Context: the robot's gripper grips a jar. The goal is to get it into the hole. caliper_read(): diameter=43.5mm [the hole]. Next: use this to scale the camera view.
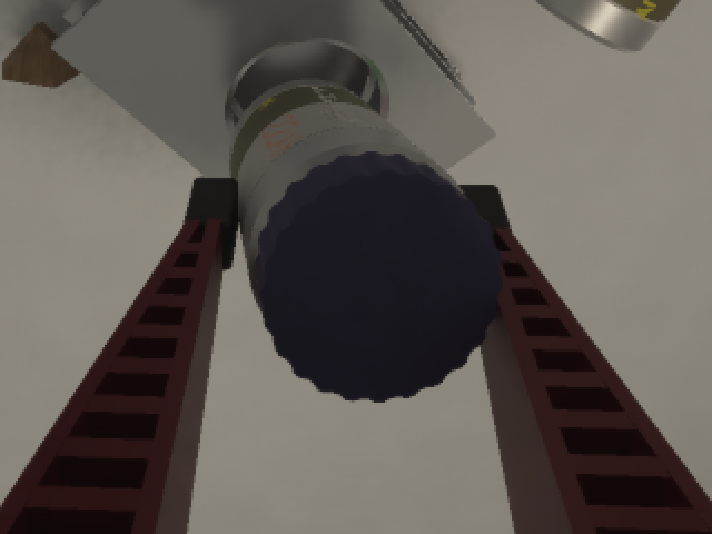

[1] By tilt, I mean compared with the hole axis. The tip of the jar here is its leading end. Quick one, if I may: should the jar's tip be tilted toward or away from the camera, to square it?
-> Toward

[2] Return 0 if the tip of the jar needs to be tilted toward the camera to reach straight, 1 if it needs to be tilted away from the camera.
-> 0

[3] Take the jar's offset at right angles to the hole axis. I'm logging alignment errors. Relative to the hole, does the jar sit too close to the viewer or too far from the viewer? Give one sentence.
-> It sits too far from the viewer.

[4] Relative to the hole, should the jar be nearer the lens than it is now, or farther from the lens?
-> Nearer

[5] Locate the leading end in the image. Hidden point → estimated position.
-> x=306, y=154

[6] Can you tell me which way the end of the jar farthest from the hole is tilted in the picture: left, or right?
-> Right

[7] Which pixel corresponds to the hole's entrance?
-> x=307, y=111

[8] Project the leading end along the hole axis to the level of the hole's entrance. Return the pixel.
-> x=299, y=118

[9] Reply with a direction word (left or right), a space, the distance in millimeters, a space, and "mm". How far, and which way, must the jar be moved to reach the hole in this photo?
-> right 2.8 mm

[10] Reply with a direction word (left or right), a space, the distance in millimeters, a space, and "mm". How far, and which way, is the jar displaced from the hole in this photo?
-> left 2.8 mm

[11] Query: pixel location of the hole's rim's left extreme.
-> x=233, y=126

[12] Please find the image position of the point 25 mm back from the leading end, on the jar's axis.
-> x=321, y=181

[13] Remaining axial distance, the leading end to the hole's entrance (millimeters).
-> 18.1 mm

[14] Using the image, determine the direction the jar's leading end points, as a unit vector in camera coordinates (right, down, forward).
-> [-0.13, -0.19, 0.97]

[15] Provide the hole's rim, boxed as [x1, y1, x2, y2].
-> [232, 44, 382, 172]

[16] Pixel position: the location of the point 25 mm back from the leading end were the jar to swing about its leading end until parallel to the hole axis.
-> x=318, y=214

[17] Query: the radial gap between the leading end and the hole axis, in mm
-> 3.3
